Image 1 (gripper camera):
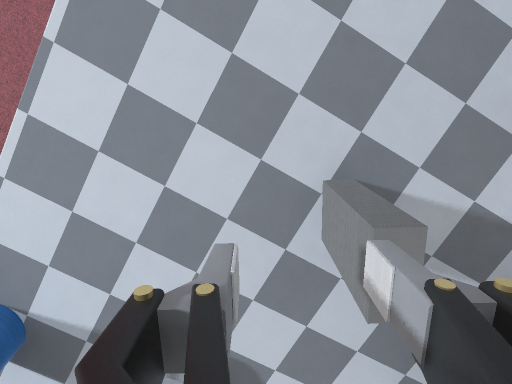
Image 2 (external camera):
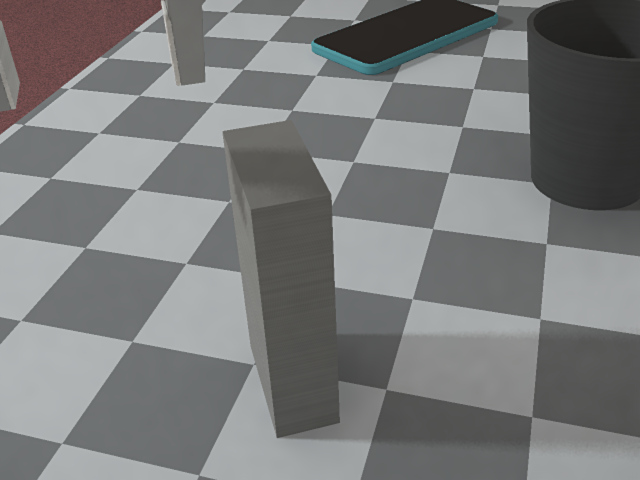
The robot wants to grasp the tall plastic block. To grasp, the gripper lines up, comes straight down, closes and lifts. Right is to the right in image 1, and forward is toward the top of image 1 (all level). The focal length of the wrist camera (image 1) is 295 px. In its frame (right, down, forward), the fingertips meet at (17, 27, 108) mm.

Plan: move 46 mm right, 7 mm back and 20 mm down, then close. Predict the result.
The fingers miss it, and close on air.

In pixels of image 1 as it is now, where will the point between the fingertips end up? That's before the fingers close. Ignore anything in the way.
(399, 255)

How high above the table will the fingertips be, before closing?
103 mm

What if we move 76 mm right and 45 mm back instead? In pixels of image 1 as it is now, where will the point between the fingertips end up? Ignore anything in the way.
(485, 364)

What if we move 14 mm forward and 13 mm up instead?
(310, 244)

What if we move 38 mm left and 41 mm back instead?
(202, 358)

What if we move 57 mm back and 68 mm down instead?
(281, 293)
